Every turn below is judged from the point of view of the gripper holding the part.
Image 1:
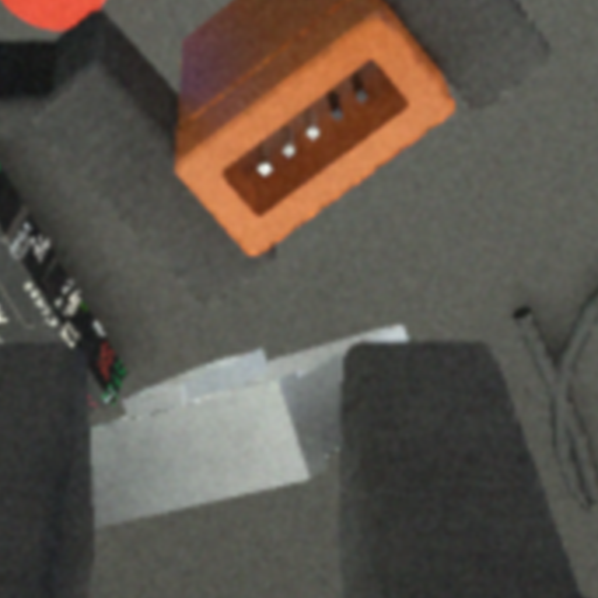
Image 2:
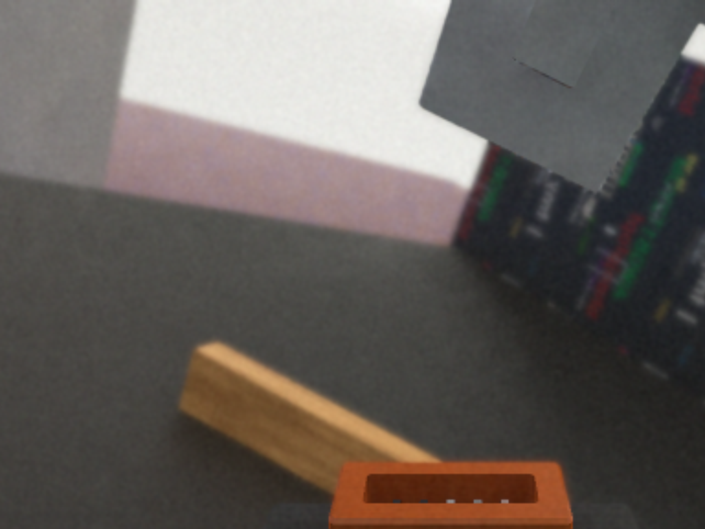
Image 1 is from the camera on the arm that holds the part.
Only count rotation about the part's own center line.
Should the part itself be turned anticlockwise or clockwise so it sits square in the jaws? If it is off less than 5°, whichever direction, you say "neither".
clockwise
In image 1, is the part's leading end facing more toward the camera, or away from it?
away
